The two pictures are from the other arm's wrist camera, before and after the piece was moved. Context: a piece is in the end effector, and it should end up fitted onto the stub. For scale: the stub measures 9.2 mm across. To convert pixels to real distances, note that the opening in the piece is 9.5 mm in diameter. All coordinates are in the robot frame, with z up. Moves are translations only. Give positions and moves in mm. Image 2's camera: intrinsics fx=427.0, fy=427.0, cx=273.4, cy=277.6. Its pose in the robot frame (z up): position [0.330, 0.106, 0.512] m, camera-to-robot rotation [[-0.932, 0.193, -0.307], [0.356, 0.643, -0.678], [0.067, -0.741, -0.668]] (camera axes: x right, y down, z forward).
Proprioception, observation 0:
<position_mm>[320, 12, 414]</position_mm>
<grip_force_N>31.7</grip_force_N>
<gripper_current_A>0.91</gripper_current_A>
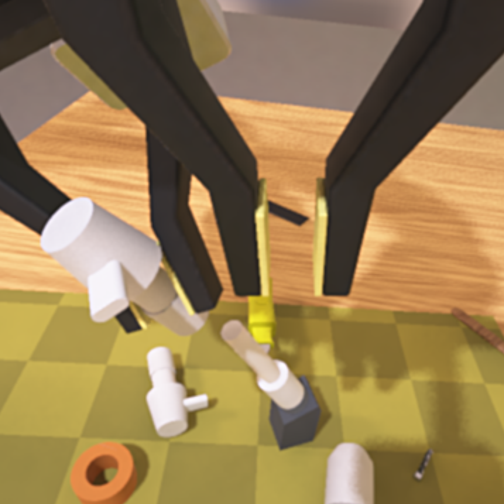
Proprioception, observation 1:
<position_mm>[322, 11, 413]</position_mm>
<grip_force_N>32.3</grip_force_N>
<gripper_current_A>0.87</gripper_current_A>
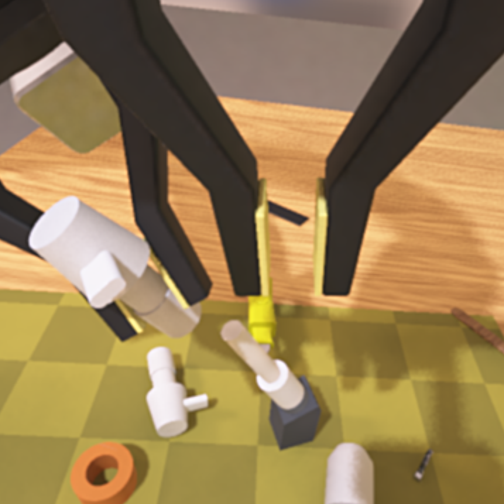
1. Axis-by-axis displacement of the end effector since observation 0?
[2, -1, -1]

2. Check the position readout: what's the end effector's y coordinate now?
11

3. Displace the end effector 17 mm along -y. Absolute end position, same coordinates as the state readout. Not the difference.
[322, -6, 413]
